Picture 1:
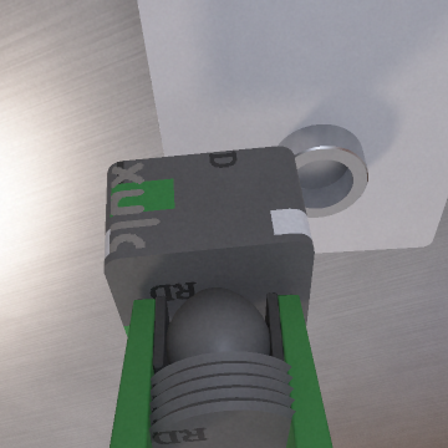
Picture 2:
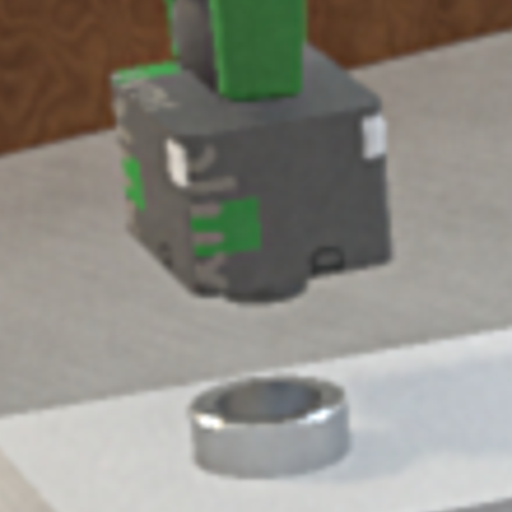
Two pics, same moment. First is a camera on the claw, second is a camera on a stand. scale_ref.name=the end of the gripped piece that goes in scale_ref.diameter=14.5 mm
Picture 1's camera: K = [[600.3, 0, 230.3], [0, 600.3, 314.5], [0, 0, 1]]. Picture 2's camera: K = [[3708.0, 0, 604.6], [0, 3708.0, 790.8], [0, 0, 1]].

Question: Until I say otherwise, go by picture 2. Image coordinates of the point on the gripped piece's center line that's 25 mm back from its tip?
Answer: x=249, y=137
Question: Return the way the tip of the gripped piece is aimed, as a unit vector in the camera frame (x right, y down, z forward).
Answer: [0.05, 0.89, 0.46]
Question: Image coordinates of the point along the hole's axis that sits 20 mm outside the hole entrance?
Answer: x=256, y=272
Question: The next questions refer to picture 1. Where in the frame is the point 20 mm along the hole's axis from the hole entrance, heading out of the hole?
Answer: x=330, y=244
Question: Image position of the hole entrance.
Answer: x=320, y=185
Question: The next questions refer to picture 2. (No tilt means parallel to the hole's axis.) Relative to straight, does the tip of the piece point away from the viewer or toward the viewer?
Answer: away
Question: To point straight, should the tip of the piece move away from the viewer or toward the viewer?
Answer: toward
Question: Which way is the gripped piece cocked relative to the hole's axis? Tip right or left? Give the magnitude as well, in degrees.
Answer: 0°
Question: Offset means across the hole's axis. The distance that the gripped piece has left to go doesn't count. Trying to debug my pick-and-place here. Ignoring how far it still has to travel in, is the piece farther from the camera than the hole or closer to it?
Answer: Farther
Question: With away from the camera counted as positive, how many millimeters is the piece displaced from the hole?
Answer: 30 mm
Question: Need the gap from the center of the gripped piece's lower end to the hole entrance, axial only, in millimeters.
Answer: 8 mm
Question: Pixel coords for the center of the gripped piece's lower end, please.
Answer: x=263, y=289
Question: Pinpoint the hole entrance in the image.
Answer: x=267, y=399
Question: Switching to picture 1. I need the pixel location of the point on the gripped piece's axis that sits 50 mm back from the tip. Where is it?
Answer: x=221, y=377
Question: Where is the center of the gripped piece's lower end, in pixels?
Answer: x=204, y=186
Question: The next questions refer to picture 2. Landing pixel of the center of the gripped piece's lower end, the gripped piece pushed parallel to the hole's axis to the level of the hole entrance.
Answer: x=268, y=340
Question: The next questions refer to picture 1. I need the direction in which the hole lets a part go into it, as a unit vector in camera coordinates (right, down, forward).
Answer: [-0.04, -0.82, 0.57]
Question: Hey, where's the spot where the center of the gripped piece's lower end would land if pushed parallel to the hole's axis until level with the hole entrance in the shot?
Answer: x=203, y=162
